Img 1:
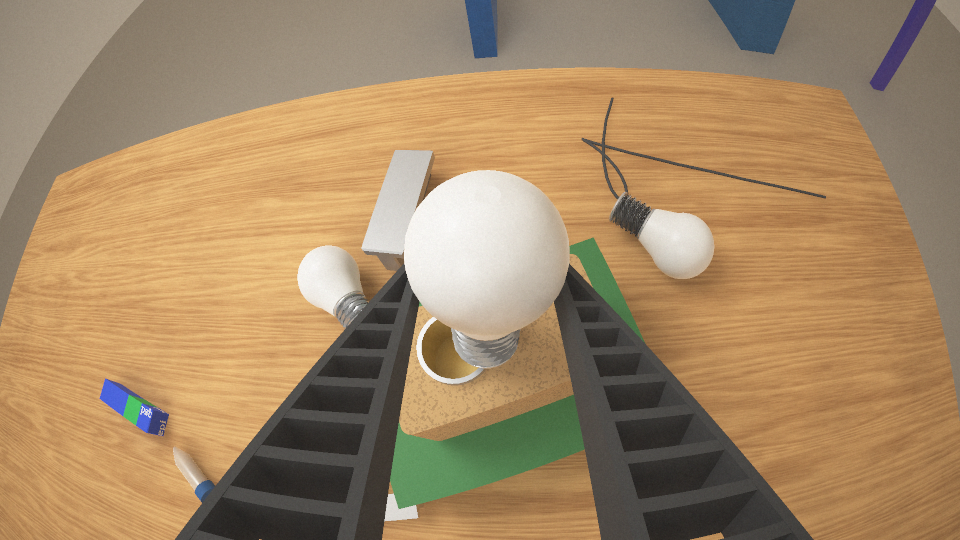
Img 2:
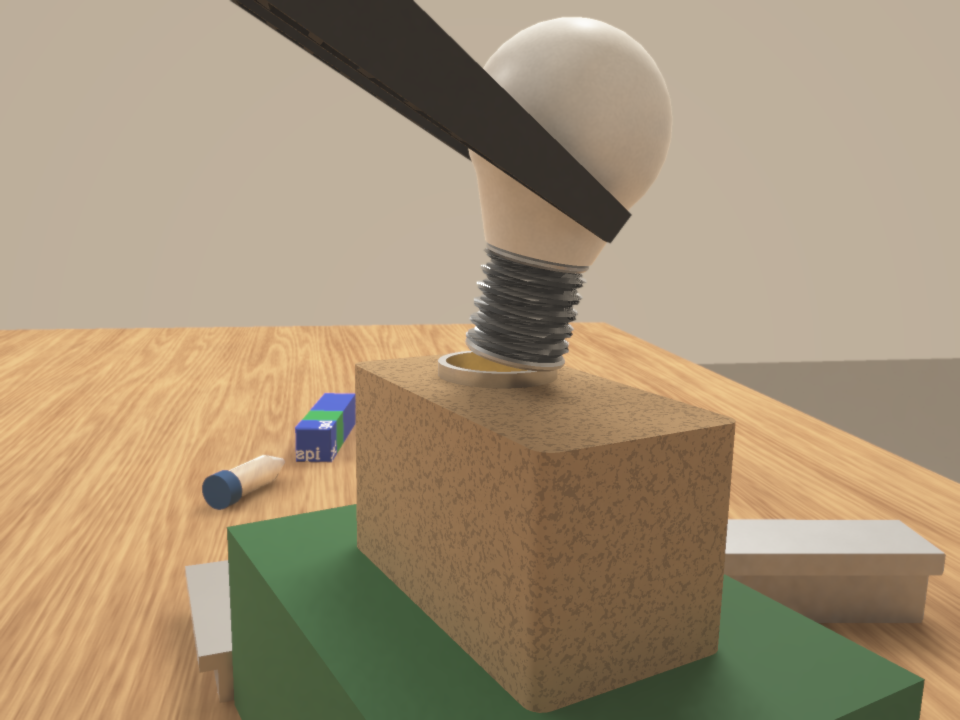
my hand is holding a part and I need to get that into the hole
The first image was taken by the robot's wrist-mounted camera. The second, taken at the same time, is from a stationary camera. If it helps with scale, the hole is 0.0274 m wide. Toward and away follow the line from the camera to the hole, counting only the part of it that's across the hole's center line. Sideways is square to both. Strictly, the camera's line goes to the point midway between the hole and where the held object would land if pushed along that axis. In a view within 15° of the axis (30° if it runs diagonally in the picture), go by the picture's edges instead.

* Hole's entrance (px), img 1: [454, 345]
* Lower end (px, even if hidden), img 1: [485, 339]
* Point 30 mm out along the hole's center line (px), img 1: [438, 322]
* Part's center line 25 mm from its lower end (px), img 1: [486, 307]
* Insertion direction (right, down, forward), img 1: [0.11, 0.42, 0.90]
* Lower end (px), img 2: [514, 354]
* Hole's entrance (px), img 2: [498, 360]
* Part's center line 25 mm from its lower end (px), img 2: [537, 255]
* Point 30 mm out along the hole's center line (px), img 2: [500, 245]
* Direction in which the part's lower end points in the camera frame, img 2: [-0.21, 0.94, 0.26]
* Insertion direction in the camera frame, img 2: [-0.02, 0.98, 0.19]
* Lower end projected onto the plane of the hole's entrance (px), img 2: [513, 371]
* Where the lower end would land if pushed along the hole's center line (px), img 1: [487, 342]
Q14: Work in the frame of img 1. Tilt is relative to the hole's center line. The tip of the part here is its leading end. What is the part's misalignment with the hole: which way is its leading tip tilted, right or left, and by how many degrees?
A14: Left, 10.6 degrees
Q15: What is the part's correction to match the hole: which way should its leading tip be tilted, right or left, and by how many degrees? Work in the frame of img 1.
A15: Right, 10.6 degrees
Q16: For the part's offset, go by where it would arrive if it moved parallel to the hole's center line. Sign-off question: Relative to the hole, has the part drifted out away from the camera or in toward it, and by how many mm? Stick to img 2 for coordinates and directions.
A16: In toward the camera, 12.8 mm
